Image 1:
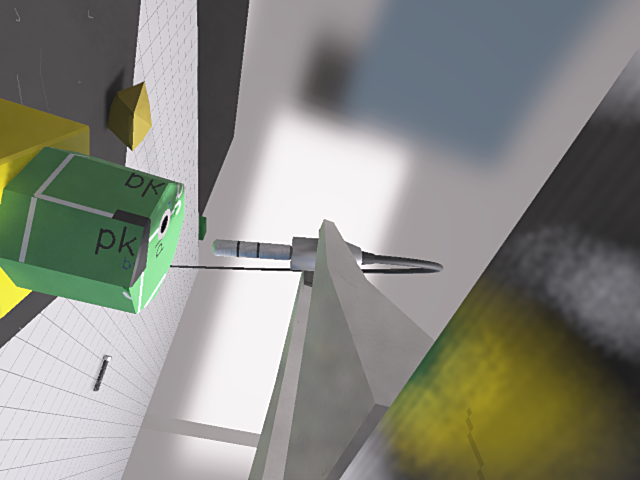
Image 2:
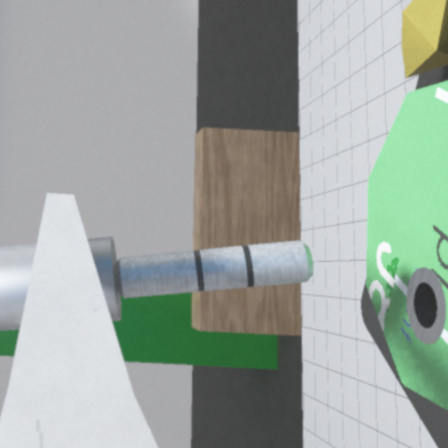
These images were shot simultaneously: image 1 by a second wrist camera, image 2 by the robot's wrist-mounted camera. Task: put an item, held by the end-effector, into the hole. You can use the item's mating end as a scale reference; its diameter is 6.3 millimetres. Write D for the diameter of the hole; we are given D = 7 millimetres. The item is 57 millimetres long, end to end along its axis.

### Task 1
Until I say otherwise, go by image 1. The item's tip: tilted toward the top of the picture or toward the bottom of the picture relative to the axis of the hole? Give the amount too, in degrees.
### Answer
11.4 deg down
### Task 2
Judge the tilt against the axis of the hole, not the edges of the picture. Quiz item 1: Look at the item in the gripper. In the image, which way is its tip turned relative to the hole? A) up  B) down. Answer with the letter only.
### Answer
B
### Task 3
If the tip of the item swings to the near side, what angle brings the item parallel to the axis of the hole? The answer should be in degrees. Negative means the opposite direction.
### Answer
3.0
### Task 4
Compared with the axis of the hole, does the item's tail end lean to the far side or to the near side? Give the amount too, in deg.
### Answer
3.0 deg to the near side
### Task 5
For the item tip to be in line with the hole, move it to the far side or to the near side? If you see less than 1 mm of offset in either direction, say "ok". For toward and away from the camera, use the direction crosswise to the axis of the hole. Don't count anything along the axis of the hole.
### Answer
near side
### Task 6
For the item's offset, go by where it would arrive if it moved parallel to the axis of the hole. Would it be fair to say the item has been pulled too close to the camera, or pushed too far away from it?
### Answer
pushed
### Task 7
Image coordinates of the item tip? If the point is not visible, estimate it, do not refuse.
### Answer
[213, 247]
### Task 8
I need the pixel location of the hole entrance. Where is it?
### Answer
[164, 224]
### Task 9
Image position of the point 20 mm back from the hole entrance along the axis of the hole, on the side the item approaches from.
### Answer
[219, 239]
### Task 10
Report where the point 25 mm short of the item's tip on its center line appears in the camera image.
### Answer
[278, 251]
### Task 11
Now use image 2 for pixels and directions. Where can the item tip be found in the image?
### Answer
[309, 260]
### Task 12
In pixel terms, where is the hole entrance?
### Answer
[425, 305]
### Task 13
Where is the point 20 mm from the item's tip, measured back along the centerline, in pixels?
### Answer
[179, 272]
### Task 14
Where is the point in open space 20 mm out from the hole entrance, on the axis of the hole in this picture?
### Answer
[296, 298]
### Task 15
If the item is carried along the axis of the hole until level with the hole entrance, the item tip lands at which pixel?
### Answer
[426, 266]
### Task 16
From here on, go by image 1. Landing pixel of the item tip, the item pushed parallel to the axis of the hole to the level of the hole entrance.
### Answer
[164, 234]
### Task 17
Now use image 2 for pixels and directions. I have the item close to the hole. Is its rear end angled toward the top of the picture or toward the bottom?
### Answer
Bottom
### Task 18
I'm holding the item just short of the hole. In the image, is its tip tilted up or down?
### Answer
Up
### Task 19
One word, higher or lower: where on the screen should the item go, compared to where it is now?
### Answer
lower
